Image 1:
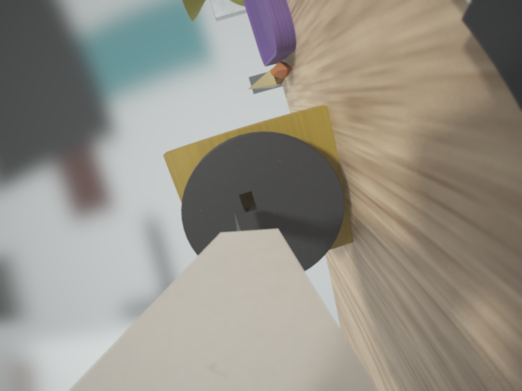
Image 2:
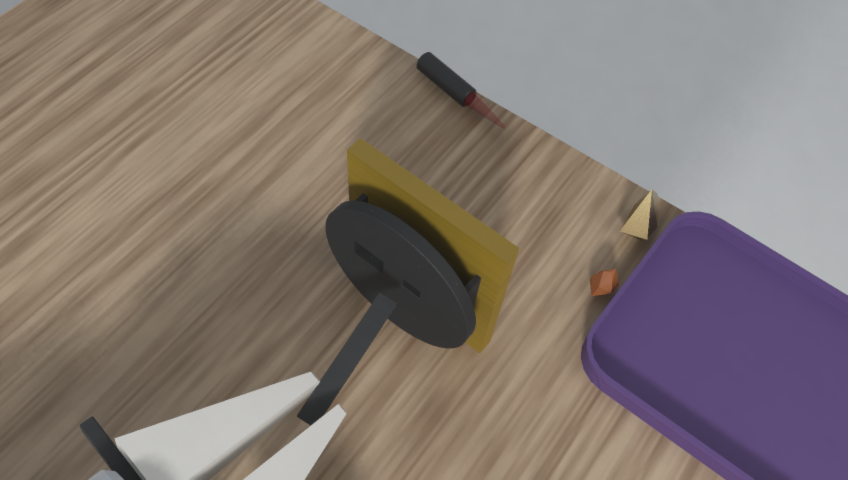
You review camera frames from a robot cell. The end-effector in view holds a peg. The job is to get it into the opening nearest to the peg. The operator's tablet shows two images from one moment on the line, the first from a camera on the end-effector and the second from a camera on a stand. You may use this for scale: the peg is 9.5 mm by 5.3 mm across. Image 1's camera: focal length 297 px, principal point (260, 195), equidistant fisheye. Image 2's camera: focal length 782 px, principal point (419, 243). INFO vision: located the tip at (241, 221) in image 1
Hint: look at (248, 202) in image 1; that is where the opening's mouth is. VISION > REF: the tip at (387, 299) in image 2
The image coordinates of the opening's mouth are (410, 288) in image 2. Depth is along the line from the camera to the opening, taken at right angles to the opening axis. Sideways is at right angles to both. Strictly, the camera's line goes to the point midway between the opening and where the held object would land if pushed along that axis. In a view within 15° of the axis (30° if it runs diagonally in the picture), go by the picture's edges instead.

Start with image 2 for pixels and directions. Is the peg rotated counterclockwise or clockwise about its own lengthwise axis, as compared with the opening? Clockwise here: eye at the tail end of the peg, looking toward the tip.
Clockwise
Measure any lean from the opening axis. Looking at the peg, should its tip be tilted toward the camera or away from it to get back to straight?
away
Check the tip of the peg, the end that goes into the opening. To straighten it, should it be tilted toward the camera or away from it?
Away from it
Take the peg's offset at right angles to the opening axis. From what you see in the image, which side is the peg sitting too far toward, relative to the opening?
The left
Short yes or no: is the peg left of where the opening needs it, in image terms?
Yes
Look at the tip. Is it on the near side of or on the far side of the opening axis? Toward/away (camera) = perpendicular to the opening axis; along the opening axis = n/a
Near side
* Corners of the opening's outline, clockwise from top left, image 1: (239, 195), (251, 191), (257, 209), (245, 213)
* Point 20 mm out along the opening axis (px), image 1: (249, 218)
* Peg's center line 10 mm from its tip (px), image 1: (243, 226)
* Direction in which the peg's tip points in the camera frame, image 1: [-0.16, -0.18, 0.97]
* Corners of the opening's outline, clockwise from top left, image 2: (402, 278), (420, 292), (419, 298), (401, 285)
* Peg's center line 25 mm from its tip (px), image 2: (357, 344)
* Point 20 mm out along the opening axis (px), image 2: (383, 317)
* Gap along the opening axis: 14 mm
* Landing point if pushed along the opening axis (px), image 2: (406, 280)
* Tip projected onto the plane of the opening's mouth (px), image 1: (240, 210)
